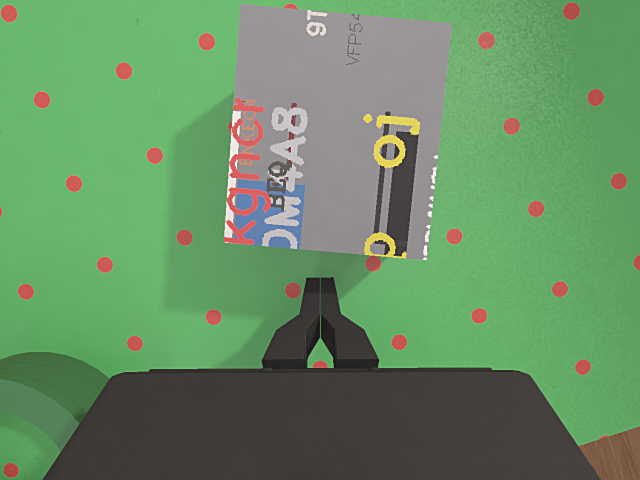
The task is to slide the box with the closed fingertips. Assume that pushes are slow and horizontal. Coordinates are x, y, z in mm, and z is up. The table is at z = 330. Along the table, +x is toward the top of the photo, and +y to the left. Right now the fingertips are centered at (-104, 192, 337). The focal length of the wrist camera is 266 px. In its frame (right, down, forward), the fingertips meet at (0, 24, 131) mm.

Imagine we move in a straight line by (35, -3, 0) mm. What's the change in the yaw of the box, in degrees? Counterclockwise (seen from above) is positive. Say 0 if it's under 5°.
0
